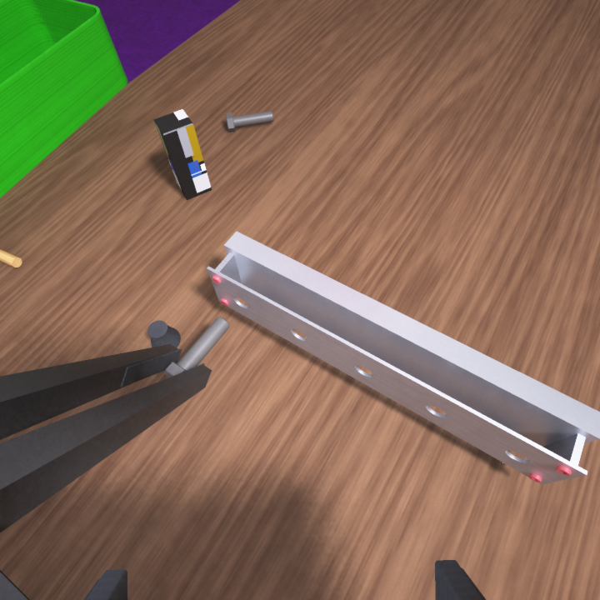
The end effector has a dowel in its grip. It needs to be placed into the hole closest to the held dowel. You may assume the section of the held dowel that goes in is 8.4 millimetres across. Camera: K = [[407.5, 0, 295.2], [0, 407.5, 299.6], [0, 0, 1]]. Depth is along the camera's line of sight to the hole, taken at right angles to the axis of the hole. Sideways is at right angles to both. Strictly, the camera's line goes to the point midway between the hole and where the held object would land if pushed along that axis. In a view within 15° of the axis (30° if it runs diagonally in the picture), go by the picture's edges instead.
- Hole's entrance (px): (240, 302)
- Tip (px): (224, 321)
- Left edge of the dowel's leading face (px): (218, 317)
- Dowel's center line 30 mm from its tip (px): (186, 365)
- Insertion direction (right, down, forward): [0.53, -0.74, 0.41]
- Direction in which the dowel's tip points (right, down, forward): [0.54, -0.70, 0.48]
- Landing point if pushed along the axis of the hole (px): (239, 302)
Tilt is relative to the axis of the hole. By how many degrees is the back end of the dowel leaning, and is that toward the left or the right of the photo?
2°, toward the left.
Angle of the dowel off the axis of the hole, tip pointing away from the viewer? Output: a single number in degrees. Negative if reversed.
+4
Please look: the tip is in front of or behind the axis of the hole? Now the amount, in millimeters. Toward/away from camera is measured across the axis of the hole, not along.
Behind, 1.2 mm
